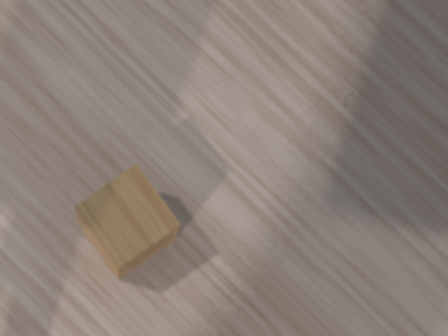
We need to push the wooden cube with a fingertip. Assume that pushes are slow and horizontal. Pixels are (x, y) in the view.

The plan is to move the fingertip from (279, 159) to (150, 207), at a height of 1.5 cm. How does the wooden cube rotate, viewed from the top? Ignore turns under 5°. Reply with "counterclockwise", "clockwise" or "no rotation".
no rotation
